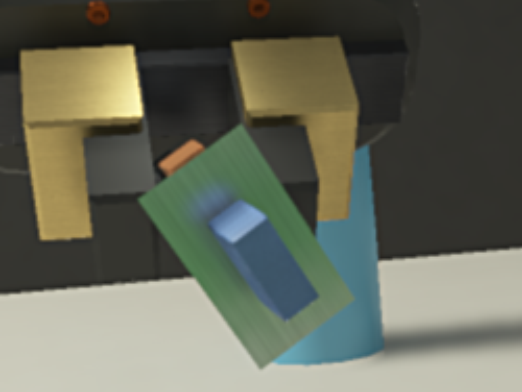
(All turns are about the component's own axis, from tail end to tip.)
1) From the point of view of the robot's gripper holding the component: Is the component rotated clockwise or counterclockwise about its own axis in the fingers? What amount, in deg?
31° clockwise
